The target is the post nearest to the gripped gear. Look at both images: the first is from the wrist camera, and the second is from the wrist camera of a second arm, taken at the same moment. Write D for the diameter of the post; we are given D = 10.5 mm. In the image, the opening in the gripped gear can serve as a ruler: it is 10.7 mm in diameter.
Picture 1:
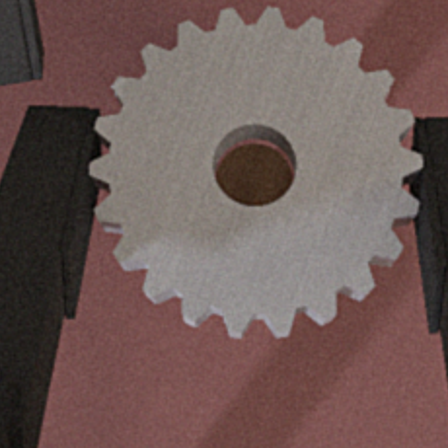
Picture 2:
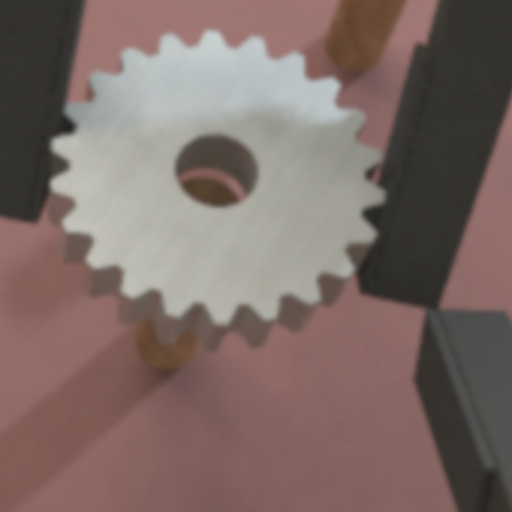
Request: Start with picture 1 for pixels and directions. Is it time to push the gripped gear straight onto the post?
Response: Yes. It's lined up and straight, so guide it straight on.
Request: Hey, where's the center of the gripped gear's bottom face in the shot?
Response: (254, 178)
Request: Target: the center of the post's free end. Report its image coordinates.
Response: (254, 181)
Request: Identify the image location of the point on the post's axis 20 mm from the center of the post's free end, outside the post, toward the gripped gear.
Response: (255, 151)
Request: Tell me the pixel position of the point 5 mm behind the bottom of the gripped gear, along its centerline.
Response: (254, 171)
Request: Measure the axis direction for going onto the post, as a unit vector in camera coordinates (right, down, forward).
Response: [0.06, 0.26, 0.96]
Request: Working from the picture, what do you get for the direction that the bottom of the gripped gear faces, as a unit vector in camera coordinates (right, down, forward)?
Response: [0.06, 0.26, 0.96]
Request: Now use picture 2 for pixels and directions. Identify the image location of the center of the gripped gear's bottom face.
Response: (206, 203)
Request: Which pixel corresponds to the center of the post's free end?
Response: (204, 211)
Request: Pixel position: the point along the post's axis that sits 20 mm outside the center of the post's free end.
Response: (226, 137)
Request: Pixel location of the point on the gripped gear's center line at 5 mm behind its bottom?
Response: (211, 186)
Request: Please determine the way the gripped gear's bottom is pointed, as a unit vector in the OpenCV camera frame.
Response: [0.02, 0.43, 0.90]
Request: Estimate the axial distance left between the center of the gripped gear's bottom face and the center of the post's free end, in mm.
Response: 2.2
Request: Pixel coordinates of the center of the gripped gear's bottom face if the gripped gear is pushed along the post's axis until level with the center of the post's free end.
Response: (204, 211)
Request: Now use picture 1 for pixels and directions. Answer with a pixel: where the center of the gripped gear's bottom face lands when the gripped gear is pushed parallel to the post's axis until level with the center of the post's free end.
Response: (254, 181)
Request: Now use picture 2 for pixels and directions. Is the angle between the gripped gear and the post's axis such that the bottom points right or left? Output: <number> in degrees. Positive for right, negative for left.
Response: 0
